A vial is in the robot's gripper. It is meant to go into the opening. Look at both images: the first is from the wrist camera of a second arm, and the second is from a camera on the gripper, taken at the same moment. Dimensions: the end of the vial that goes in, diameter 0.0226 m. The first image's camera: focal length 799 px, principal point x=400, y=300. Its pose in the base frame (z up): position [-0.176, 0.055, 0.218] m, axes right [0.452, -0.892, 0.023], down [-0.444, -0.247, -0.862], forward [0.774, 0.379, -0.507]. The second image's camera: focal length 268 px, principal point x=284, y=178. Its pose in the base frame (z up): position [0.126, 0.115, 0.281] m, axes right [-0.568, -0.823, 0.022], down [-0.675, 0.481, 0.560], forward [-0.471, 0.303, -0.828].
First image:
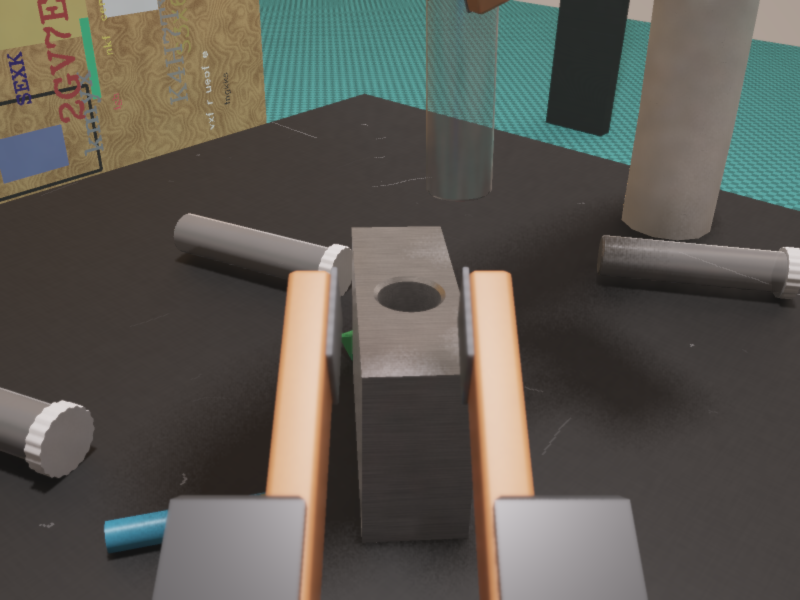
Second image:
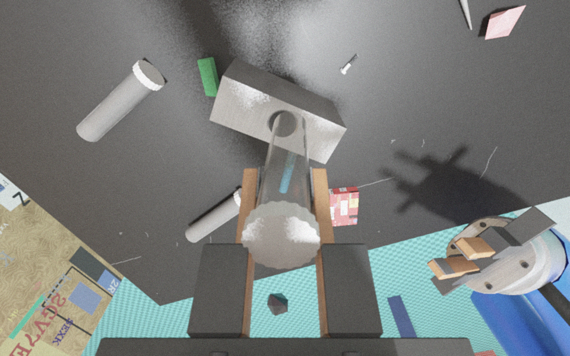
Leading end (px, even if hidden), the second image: x=290, y=126
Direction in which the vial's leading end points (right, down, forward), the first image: [0.02, 0.89, 0.45]
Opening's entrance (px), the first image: x=409, y=293
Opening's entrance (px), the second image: x=282, y=125
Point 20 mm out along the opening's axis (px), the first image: x=411, y=244
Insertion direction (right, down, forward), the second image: [-0.02, -0.56, 0.83]
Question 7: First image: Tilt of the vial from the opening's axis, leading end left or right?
Right
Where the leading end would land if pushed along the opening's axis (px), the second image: x=288, y=106
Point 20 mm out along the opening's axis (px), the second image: x=282, y=135
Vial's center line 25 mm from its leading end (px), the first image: x=460, y=119
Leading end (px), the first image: x=458, y=191
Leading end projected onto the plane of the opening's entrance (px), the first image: x=452, y=289
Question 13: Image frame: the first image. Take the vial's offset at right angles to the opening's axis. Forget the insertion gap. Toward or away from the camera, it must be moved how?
Toward the camera
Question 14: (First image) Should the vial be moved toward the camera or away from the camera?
toward the camera
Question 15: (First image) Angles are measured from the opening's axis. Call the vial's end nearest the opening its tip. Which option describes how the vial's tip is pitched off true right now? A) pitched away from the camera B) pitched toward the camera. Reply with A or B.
B
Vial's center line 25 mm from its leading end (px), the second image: x=288, y=143
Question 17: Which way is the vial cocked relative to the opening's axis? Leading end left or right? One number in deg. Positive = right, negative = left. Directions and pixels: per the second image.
+4
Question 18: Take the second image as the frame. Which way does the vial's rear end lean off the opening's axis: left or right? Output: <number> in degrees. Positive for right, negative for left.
-4
